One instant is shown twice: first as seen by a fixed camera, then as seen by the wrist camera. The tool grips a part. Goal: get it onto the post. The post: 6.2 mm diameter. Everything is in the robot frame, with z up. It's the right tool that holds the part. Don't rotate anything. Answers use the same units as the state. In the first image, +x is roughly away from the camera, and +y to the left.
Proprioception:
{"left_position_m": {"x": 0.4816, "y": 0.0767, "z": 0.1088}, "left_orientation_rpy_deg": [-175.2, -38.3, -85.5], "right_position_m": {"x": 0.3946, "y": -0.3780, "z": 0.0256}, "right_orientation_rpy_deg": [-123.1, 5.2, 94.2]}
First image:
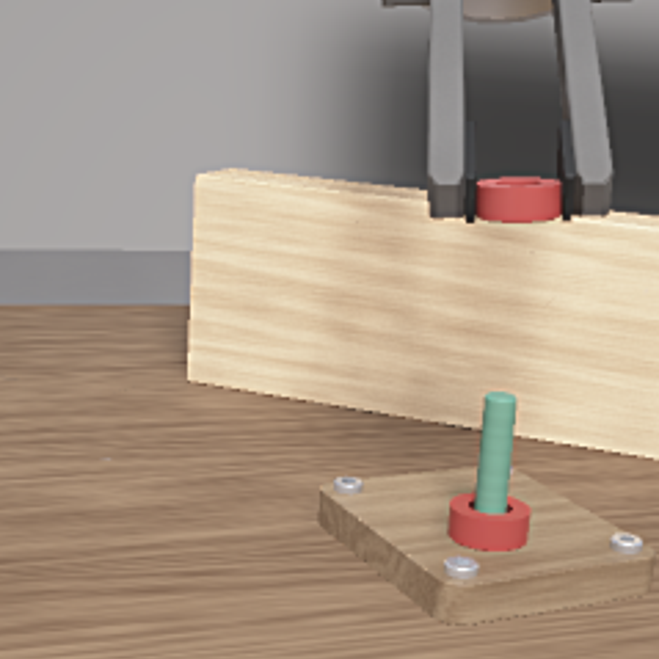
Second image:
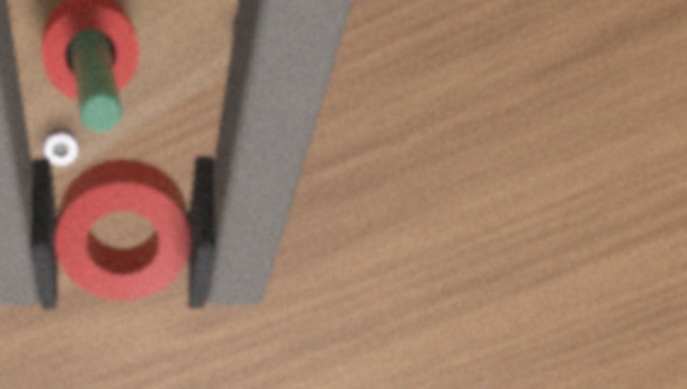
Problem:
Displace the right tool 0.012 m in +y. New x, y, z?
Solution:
{"x": 0.3946, "y": -0.3660, "z": 0.0256}
